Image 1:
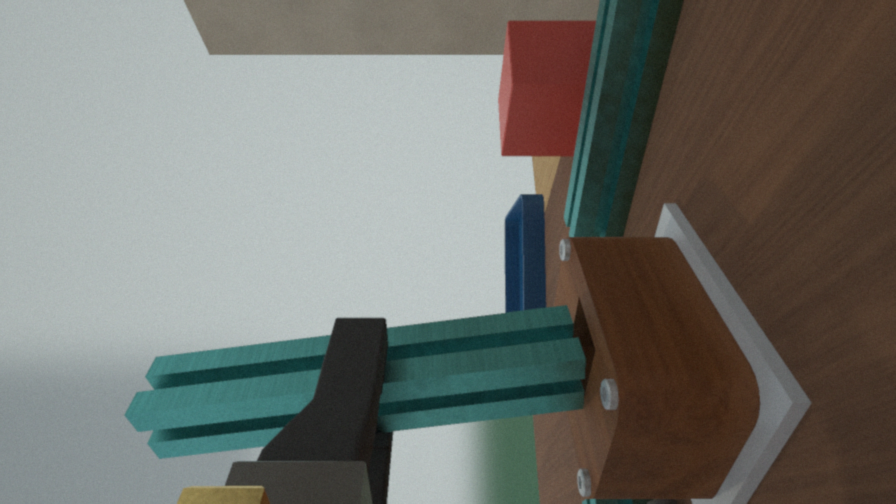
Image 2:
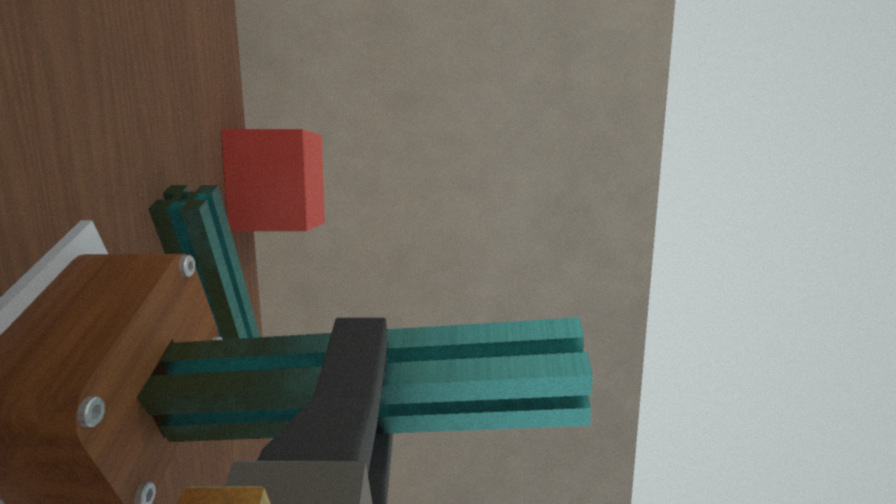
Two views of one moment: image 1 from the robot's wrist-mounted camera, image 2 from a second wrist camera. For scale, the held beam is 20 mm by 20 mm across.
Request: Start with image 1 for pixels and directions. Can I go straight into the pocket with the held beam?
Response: Not yet. Swing the held beam's rear end 7° up in the image and 4° toward the camera, pivoting on its tip. Move the held beam 0.22 cm up in the image and 0.07 cm away from the camera. Then push it straight in.
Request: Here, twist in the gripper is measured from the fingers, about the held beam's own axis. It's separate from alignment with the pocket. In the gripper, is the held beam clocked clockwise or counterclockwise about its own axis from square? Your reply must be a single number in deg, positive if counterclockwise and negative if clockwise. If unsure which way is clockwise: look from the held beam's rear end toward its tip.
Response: 0
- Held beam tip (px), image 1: x=575, y=356
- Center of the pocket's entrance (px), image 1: x=581, y=348
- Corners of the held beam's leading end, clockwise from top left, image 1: x=567, y=304, x=585, y=359, x=583, y=409, x=566, y=353
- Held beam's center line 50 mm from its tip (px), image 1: x=395, y=378
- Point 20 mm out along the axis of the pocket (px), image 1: x=508, y=348
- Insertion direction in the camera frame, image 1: [1.00, 0.00, 0.00]
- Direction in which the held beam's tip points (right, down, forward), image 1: [0.99, -0.13, -0.04]
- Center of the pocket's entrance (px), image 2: x=168, y=388
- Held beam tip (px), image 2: x=170, y=391
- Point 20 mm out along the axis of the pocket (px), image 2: x=235, y=388
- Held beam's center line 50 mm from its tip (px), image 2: x=336, y=383
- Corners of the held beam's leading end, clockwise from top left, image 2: x=171, y=342, x=199, y=386, x=169, y=442, x=136, y=397
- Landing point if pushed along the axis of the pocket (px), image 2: x=164, y=391
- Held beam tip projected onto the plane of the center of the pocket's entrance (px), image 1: x=582, y=356
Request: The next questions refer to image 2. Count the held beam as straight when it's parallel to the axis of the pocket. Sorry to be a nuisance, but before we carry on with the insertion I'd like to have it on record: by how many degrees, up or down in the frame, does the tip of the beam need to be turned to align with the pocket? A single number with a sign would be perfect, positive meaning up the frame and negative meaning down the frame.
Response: +3°
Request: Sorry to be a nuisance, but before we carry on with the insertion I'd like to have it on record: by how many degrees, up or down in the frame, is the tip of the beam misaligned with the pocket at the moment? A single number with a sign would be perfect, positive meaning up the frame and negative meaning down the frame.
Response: -3°
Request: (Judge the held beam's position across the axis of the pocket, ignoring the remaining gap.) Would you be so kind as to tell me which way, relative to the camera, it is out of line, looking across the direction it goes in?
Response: Toward the camera
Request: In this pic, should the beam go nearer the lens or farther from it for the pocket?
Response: Farther
